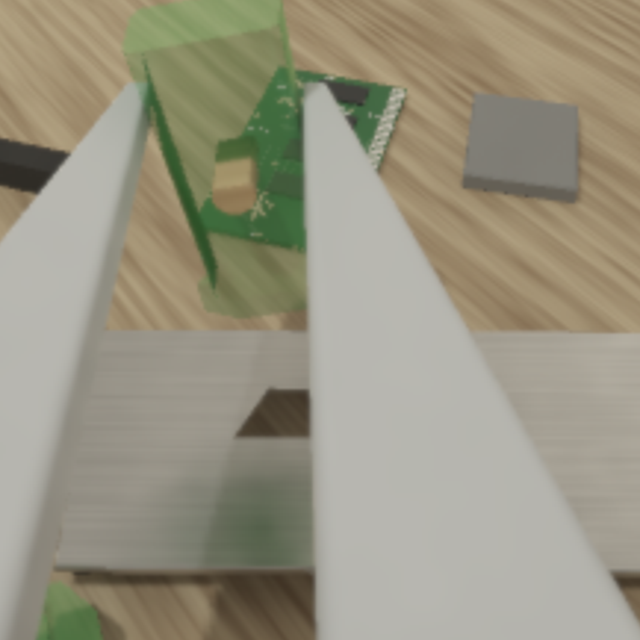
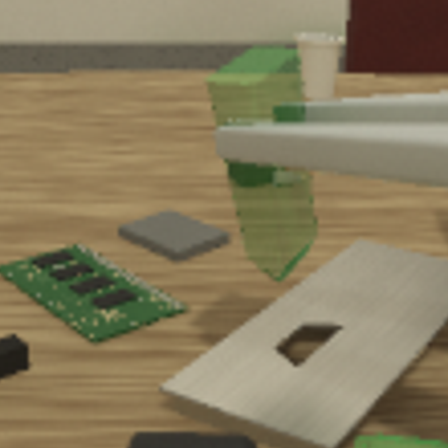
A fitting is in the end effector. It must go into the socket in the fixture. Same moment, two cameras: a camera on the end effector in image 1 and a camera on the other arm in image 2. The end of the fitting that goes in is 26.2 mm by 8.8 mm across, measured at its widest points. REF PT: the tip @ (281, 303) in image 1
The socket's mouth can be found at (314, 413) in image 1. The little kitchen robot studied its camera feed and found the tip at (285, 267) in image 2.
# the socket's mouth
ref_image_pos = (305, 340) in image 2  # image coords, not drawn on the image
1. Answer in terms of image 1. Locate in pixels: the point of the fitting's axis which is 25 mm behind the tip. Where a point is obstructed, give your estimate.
(251, 197)

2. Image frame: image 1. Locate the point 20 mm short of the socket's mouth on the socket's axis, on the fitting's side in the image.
(315, 341)

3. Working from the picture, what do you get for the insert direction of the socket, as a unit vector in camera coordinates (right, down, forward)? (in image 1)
[0.00, 0.85, 0.53]

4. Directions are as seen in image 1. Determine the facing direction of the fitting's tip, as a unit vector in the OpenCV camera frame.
[0.21, 0.86, 0.46]

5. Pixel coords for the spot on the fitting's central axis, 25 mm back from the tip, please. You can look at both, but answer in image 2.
(273, 190)

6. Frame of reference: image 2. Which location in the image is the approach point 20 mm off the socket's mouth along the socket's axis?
(307, 280)

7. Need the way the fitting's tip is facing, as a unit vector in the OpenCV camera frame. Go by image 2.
[0.09, 0.88, 0.46]

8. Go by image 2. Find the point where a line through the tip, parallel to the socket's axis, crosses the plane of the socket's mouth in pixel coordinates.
(283, 346)

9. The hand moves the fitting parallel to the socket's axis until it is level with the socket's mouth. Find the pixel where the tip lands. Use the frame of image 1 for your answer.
(281, 397)

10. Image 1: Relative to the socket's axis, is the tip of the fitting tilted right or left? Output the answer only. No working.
Right

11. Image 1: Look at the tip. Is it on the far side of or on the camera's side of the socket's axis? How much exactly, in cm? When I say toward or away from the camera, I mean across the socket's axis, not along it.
Far side, 0.4 cm

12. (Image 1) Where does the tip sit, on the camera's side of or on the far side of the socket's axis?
Far side
